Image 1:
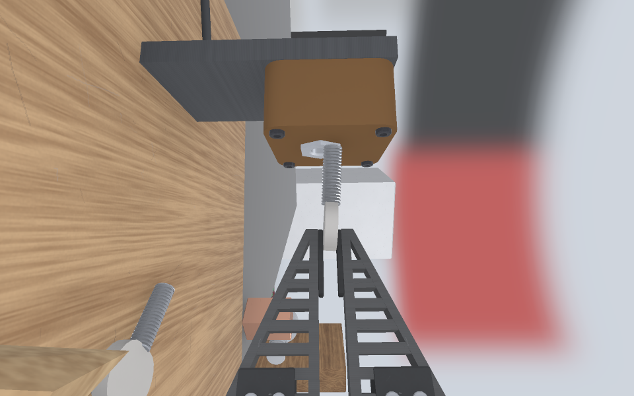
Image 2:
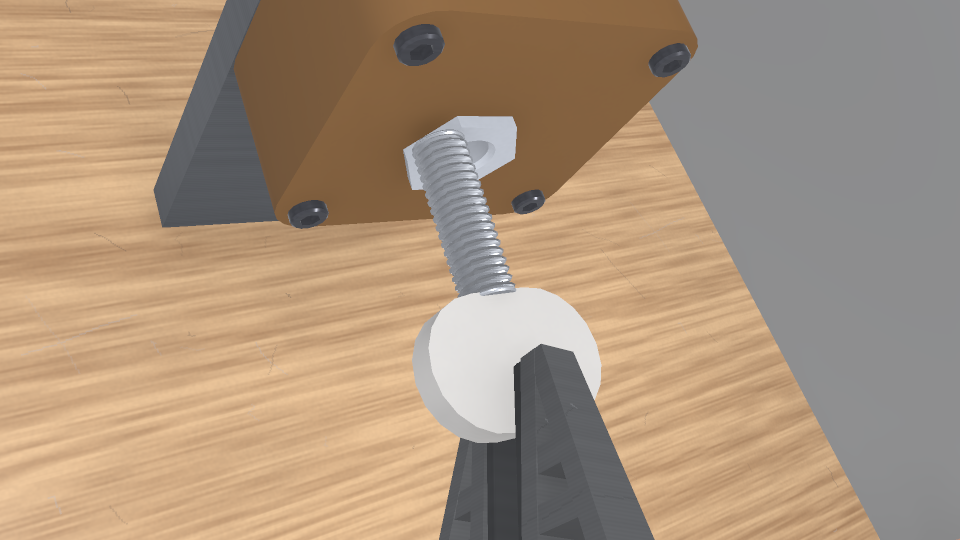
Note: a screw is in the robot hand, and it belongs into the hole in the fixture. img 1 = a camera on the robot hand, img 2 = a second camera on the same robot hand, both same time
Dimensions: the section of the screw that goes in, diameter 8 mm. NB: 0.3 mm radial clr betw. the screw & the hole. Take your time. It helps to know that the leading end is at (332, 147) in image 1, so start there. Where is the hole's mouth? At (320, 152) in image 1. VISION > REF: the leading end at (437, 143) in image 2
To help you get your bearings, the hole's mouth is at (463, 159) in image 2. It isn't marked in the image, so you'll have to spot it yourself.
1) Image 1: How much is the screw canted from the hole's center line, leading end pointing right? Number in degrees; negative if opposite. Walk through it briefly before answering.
Leading end at (332, 147)
30 mm back along its center line: (330, 219)
If it were straight, that would be at (334, 219)
The difference has a component of 4.1 px left
At about 2.53 px/mm, that's 4.1 / 2.53 = 1.6 mm
Its rear end leans asin(1.6 / 30) = 3° that way, so its leading end points right
=> 3
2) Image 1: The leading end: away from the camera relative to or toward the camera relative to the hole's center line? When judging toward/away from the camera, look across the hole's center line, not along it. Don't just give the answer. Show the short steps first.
Image 1: leading end at (332, 147), hole at (320, 152)
Image 2: leading end at (437, 143), hole at (463, 159)
Let g be the gap along the axis, d the offset away from image 1's camera, and s the offset to the right in image 1
s ≈ 5.2 mm
In image 1 it looks -2.0 mm out along the axis: 0.95 g + 0.32 d - 0.01 s = -2.0
In image 2 it looks -2.5 mm across the axis (right is positive): 0.8 d + 0.6 s = -2.5
Solving: g = 0.3 mm, d = -7.0 mm
=> Toward
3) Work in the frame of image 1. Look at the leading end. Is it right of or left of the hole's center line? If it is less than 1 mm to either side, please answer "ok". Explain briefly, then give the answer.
Leading end at (332, 147), hole at (320, 152)
Gap along the axis ≈ 0.3 mm
Pushed straight in, it lands at (332, 146)
Its miss has a component of 12.3 px right
Scale that way ≈ 2.35 px/mm
Offset = 12.3 / 2.35 = 5.2 mm
=> Right
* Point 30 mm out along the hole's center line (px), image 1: (321, 220)
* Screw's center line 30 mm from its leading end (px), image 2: (502, 341)
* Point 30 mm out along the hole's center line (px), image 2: (531, 343)
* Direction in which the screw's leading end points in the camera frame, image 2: [-0.30, -0.91, 0.29]
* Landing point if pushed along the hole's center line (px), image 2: (437, 140)
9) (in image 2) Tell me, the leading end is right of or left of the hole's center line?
Left
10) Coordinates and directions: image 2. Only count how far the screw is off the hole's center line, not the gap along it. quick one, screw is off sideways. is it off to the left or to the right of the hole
to the left
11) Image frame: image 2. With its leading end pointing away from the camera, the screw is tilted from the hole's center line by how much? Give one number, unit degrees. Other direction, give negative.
-3
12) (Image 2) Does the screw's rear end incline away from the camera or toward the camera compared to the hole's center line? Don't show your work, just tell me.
Away
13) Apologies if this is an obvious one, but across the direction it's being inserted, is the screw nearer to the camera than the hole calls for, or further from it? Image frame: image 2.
nearer
